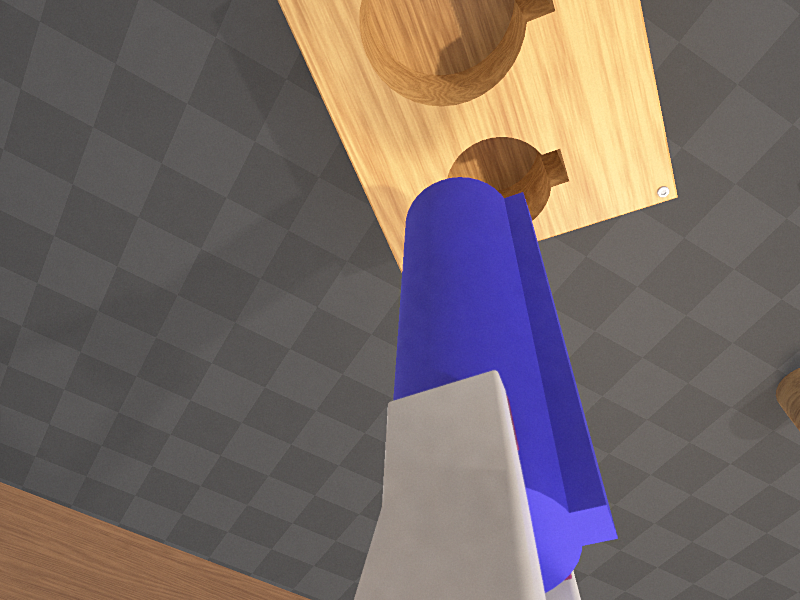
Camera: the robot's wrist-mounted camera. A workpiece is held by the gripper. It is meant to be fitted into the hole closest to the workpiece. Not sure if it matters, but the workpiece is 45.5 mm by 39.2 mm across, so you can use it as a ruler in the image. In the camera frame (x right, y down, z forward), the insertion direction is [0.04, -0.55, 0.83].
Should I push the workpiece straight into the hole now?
Not yet. Move the workpiece 1.75 cm right and 0.68 cm away from the camera. Then guide it straight in.
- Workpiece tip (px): [458, 226]
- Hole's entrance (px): [498, 187]
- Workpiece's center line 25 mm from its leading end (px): [461, 260]
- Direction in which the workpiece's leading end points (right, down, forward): [0.04, -0.55, 0.83]
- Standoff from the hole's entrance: 4.36 cm
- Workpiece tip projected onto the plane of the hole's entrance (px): [455, 179]
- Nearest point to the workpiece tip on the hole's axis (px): [508, 236]
